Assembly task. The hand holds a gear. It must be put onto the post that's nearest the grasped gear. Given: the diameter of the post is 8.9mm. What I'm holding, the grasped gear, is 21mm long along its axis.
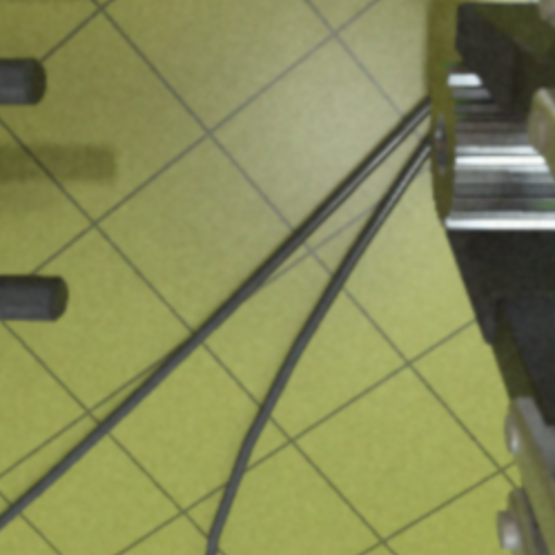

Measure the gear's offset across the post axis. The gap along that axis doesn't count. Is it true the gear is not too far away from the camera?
No

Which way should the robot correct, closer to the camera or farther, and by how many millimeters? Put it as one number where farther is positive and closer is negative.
-4 mm

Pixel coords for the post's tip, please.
[39, 81]

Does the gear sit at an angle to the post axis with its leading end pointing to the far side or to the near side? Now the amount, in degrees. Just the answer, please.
4.4° to the near side

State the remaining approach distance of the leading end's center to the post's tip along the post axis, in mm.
73 mm

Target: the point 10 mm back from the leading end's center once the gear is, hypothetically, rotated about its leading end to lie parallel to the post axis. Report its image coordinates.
[498, 144]

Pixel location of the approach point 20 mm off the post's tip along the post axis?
[146, 81]

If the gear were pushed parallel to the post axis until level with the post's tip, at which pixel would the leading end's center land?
[47, 142]

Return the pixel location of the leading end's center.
[441, 144]

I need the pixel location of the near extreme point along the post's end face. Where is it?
[31, 80]

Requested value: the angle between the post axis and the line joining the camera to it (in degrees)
66.6

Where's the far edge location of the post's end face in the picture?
[47, 82]

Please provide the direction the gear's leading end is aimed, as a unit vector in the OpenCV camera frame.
[-1.00, 0.00, 0.01]

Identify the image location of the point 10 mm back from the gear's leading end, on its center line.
[497, 144]
